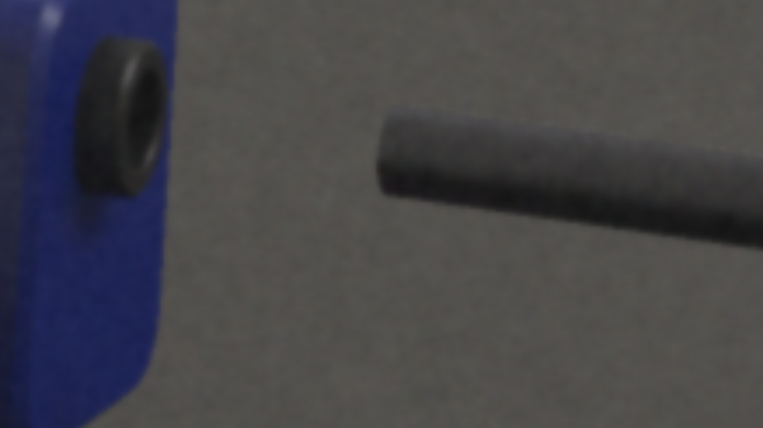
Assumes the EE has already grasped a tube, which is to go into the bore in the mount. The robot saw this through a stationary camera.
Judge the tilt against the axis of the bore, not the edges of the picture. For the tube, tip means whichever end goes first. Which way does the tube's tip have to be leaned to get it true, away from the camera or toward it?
Toward
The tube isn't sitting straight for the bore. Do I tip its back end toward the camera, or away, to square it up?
Away
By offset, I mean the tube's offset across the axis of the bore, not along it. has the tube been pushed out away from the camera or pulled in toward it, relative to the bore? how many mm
pushed out away from the camera, 1.4 mm
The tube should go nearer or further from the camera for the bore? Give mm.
Nearer, 1.4 mm.
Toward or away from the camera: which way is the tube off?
Away from the camera
